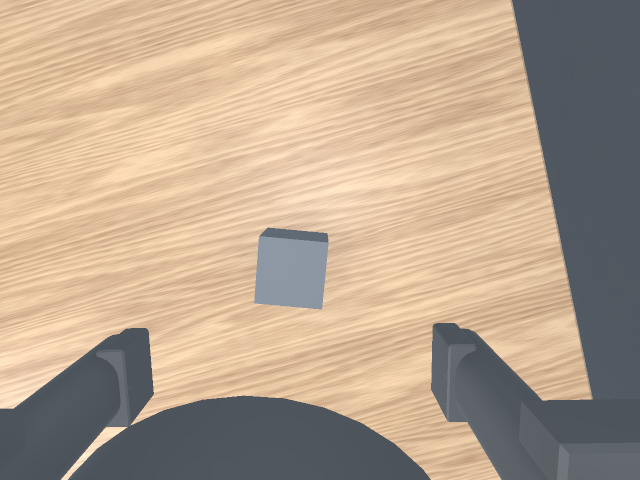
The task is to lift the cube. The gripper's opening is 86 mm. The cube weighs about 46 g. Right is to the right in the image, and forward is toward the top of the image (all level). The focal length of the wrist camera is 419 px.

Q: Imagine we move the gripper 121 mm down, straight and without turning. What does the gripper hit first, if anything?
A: Nothing

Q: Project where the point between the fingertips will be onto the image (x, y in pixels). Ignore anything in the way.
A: (305, 271)

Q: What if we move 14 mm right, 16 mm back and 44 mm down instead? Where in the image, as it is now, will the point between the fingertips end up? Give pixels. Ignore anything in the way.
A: (332, 350)

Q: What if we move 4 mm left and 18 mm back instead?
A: (280, 412)

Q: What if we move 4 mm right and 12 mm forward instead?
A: (304, 323)

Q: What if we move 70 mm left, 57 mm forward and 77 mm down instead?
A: (151, 173)

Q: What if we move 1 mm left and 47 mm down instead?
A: (296, 311)

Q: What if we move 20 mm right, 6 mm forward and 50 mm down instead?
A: (345, 295)

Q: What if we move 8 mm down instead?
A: (293, 349)

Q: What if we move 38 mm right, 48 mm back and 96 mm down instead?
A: (372, 366)
